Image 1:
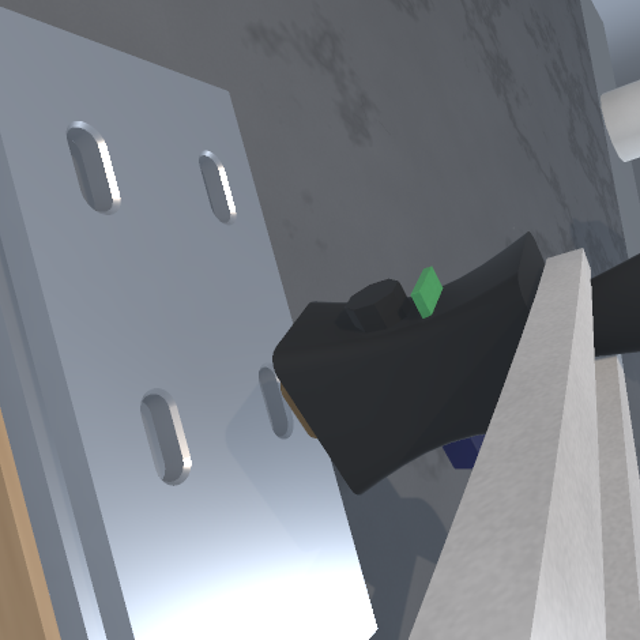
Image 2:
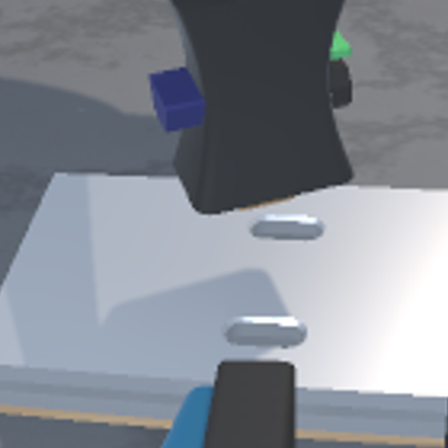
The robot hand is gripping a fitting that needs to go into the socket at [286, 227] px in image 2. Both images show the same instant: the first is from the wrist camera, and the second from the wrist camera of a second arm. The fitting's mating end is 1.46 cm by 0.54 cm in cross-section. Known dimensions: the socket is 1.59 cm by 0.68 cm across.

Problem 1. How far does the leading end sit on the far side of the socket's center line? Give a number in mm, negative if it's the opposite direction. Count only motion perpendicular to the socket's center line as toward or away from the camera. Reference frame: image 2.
-12.2
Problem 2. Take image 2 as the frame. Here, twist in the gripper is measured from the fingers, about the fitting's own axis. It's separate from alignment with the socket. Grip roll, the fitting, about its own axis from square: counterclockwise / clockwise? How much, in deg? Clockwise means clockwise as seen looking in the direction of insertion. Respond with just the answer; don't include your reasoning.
0°
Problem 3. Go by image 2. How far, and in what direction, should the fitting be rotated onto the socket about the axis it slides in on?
27 degrees clockwise
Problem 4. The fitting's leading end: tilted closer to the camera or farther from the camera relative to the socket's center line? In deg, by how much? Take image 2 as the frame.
Closer, 1°
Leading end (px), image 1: [300, 407]
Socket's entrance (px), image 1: [166, 436]
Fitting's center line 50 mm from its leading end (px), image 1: [545, 334]
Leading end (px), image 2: [263, 198]
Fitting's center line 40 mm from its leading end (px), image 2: [255, 27]
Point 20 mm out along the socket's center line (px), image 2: [282, 155]
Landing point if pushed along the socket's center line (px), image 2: [268, 264]
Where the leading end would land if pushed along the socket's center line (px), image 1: [217, 431]
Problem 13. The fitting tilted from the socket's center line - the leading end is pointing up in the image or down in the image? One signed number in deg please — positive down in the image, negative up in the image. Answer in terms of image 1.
1
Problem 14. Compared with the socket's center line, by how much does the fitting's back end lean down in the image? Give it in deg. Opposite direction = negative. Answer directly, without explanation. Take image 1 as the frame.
-1
